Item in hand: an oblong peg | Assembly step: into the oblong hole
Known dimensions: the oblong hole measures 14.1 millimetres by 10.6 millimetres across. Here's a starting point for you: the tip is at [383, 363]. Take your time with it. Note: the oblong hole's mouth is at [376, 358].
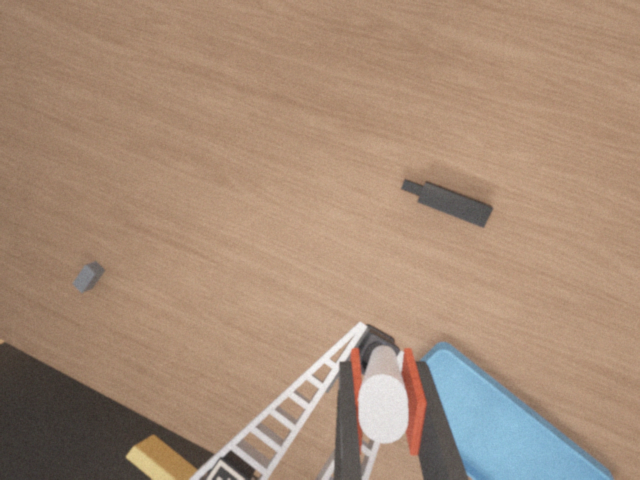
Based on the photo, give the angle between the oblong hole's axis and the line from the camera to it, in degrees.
10°
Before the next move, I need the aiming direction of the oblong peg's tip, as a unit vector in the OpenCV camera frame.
[0.15, 0.18, 0.97]
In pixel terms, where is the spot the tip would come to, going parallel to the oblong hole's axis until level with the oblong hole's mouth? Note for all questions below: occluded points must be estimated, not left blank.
[381, 358]
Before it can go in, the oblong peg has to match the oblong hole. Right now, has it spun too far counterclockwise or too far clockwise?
counterclockwise
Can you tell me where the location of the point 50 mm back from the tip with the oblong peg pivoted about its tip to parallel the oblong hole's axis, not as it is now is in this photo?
[401, 395]
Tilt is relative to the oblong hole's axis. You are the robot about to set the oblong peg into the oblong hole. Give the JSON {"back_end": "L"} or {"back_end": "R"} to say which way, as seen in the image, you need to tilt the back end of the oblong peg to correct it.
{"back_end": "R"}
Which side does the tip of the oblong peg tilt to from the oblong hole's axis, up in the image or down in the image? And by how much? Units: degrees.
down, 3°
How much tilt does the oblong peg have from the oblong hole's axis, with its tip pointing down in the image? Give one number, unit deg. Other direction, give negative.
3
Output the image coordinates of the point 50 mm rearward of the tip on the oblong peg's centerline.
[383, 384]
